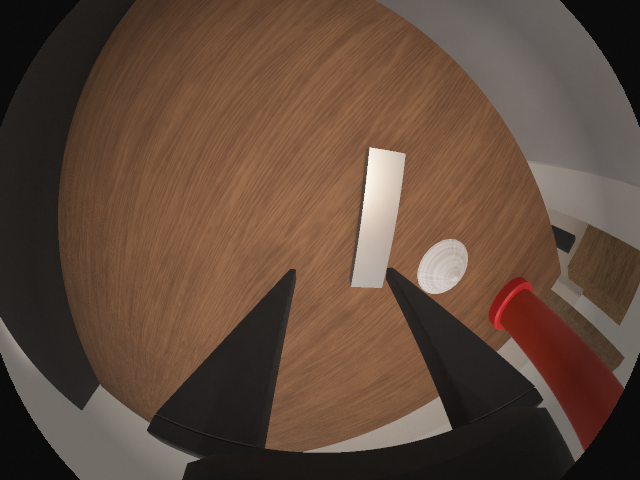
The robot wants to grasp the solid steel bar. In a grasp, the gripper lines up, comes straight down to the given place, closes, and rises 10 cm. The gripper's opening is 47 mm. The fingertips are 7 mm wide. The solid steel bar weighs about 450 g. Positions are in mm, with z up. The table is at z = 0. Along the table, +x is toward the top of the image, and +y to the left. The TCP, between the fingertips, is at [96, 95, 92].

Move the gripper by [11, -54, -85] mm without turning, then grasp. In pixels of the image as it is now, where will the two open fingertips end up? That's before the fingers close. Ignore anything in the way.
[367, 215] and [415, 216]

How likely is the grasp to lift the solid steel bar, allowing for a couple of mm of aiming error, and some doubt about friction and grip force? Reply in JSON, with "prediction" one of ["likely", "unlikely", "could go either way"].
{"prediction": "unlikely"}
